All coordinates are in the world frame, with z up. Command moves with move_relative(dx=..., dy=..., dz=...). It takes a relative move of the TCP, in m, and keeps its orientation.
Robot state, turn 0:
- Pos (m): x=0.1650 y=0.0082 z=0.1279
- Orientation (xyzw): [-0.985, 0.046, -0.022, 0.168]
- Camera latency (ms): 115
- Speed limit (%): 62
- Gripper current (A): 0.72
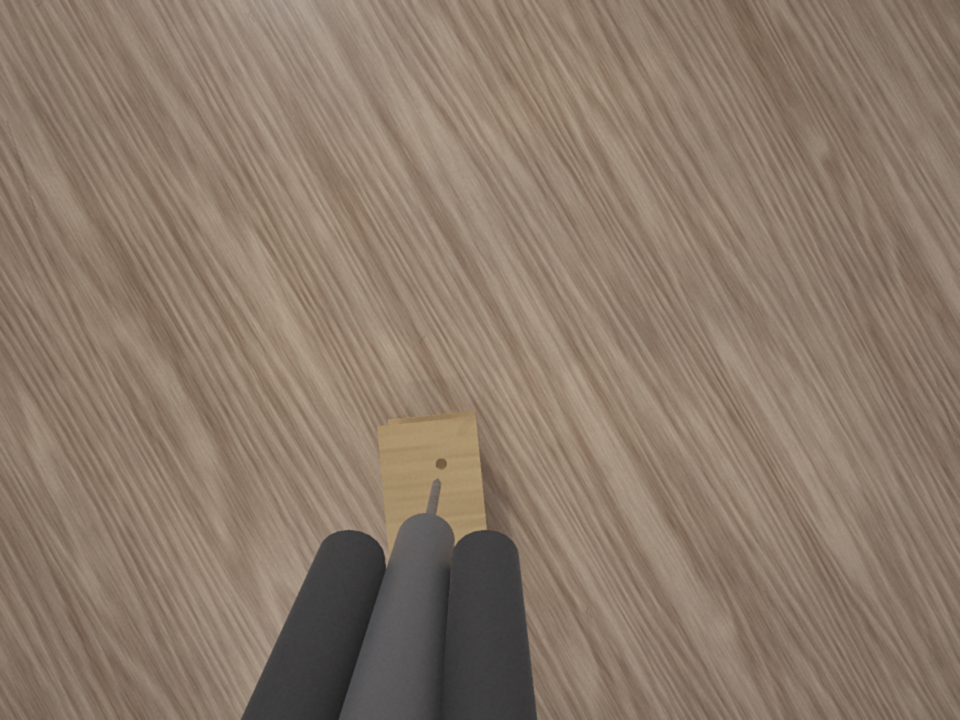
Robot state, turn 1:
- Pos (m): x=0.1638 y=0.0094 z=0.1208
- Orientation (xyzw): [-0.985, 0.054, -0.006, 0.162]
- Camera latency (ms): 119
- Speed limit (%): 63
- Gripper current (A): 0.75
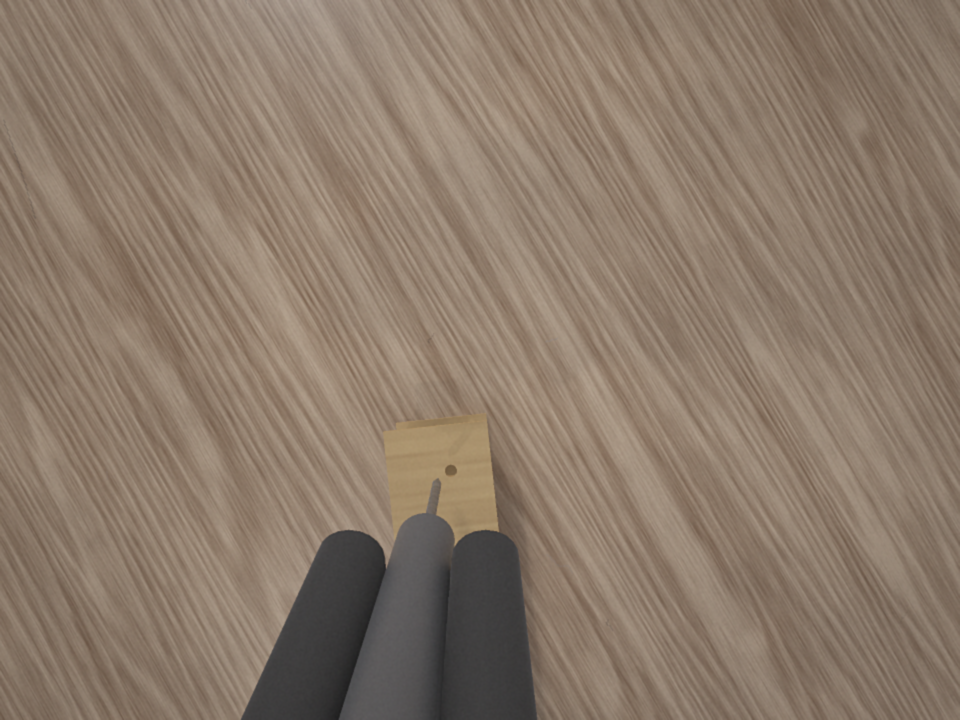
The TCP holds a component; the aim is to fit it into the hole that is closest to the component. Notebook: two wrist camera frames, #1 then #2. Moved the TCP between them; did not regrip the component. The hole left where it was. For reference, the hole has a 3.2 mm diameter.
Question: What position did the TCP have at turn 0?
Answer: x=0.1650 y=0.0082 z=0.1279
